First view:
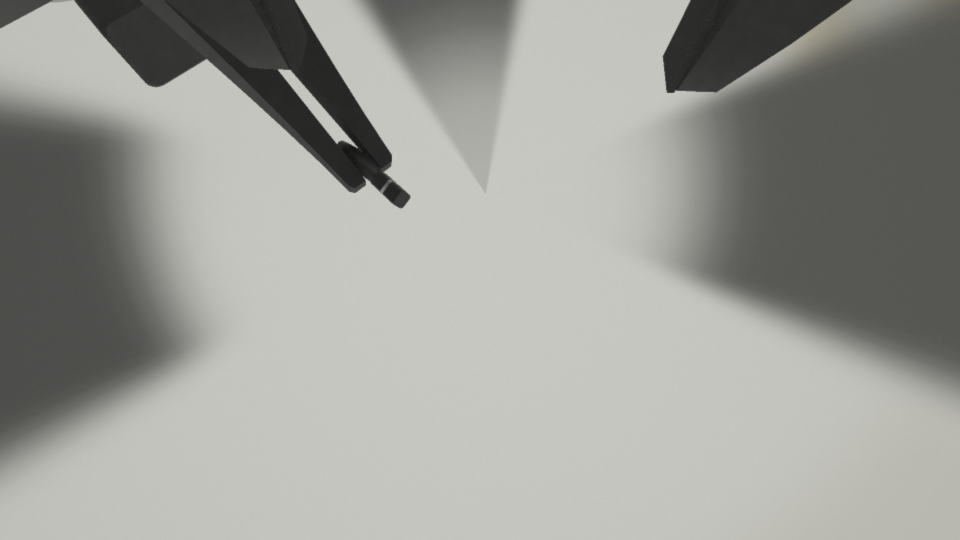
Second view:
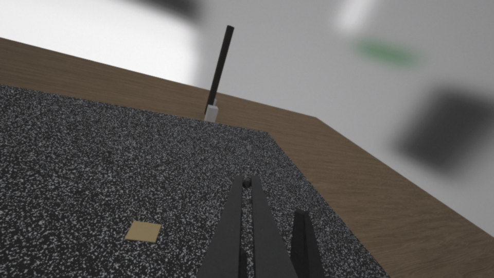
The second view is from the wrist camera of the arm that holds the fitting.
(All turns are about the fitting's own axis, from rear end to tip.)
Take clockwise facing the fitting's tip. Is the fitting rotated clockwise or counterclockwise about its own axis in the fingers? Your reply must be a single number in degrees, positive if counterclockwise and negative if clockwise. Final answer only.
23

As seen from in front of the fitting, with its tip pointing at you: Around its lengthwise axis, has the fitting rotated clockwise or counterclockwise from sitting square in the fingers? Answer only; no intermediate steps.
counterclockwise

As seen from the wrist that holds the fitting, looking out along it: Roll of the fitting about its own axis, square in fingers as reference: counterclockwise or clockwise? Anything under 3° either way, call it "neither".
clockwise

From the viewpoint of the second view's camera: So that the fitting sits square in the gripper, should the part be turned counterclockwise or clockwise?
counterclockwise
